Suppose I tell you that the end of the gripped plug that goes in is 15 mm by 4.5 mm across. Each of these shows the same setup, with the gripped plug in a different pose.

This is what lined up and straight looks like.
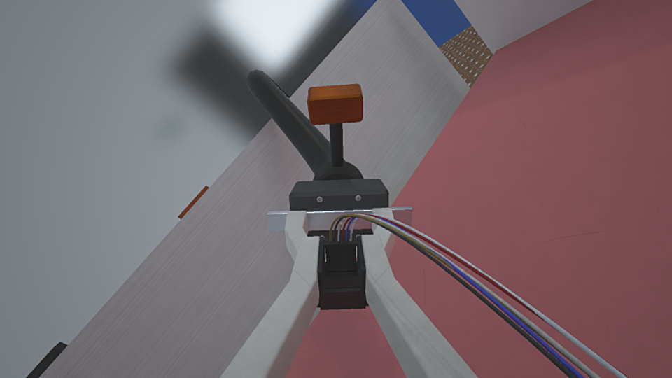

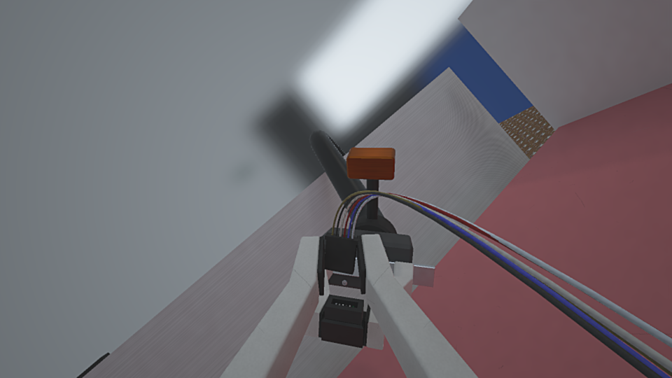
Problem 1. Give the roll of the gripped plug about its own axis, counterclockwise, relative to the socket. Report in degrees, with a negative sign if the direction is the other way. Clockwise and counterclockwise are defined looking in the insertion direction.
0
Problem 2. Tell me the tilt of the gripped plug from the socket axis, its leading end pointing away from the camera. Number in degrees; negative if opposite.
-5
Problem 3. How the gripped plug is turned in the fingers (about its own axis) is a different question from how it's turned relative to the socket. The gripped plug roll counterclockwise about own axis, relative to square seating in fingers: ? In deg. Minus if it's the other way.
-13
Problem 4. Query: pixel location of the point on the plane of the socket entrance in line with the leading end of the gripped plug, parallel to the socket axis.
(338, 317)

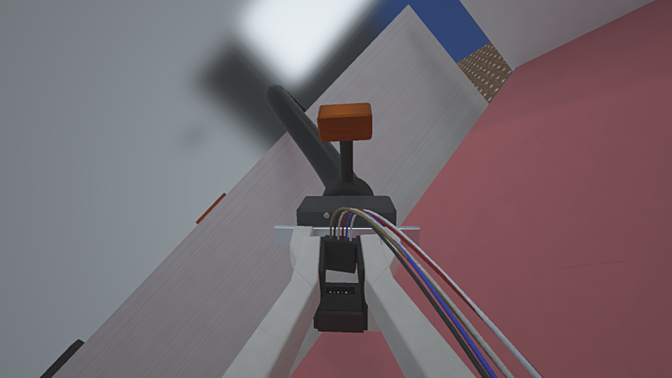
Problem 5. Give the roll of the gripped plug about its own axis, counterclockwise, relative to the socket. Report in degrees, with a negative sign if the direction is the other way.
-10
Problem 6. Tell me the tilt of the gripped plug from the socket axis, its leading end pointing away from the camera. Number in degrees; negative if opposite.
-3
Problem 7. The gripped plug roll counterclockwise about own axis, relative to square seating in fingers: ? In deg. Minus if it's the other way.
-14
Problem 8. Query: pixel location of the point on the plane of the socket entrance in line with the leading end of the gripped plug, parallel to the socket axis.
(341, 283)

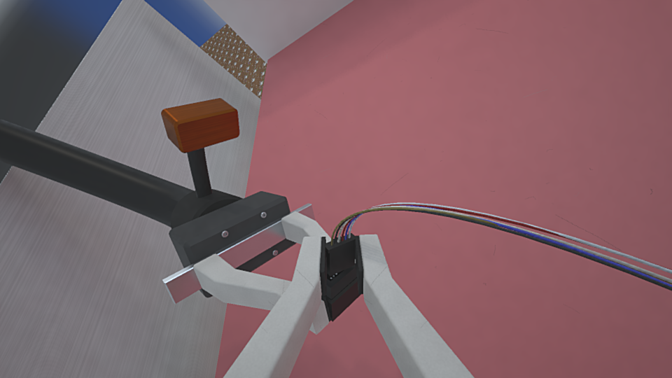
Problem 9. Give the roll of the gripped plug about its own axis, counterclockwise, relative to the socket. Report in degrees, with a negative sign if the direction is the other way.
-15
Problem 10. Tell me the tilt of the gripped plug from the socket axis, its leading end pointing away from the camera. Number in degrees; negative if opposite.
1
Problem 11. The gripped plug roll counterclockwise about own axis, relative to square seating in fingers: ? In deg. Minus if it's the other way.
30
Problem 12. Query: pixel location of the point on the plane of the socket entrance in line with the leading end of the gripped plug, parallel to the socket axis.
(340, 272)

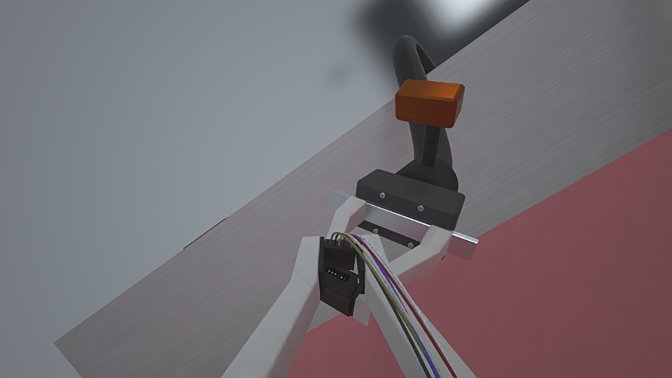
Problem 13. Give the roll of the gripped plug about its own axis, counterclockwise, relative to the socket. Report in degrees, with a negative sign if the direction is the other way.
23
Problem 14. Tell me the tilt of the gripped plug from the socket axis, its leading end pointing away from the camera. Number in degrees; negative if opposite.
9
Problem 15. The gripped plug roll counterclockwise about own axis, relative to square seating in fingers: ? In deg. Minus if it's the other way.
-11
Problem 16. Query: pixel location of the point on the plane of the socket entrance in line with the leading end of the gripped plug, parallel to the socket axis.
(340, 274)
